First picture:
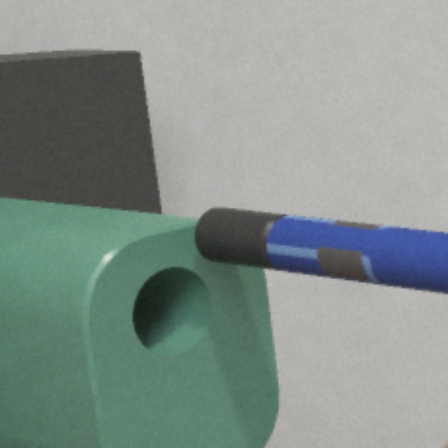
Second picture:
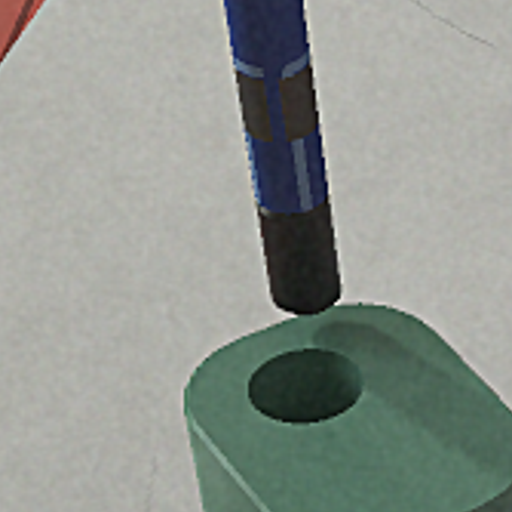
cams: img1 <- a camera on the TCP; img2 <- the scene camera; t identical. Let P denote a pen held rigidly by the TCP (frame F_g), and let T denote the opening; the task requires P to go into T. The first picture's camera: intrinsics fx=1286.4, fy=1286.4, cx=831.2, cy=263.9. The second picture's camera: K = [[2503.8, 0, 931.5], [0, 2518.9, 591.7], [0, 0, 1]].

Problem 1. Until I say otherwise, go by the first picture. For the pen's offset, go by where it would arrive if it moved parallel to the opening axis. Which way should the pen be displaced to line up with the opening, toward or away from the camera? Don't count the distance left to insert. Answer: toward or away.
toward

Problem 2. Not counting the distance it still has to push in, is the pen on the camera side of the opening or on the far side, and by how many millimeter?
On the far side, 2 mm.

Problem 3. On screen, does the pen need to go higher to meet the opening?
No

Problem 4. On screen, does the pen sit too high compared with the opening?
Yes

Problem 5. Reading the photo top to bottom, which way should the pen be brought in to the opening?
Toward the bottom
